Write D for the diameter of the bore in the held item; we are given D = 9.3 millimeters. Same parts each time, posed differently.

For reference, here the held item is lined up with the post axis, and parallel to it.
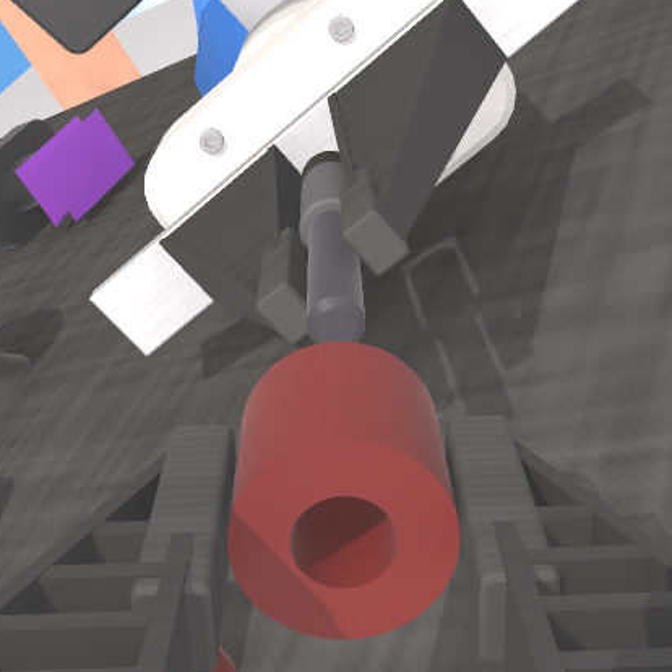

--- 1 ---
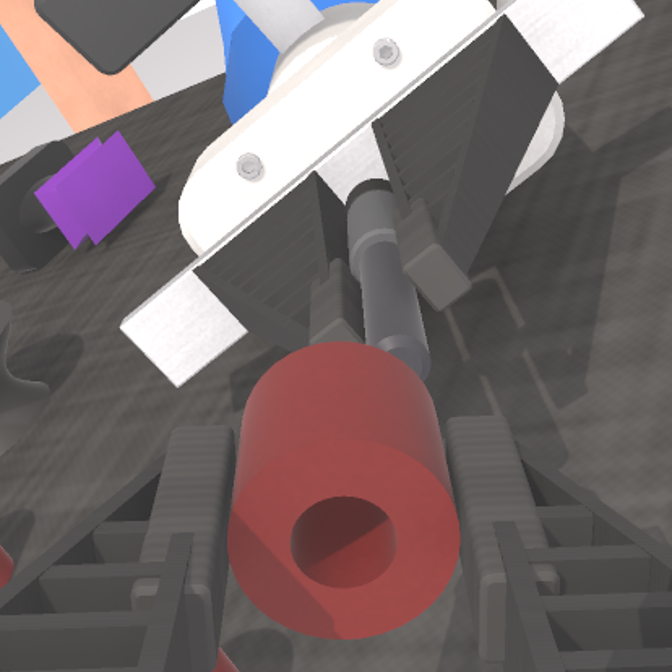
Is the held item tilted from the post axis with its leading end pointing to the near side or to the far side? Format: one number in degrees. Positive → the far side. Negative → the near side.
-1
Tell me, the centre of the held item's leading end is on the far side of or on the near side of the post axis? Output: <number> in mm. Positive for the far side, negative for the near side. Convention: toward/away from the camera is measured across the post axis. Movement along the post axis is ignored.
-1
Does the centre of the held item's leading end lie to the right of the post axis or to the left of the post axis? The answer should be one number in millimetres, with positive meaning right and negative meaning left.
-7
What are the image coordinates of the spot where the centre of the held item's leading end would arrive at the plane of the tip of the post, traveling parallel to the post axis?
x=338, y=361
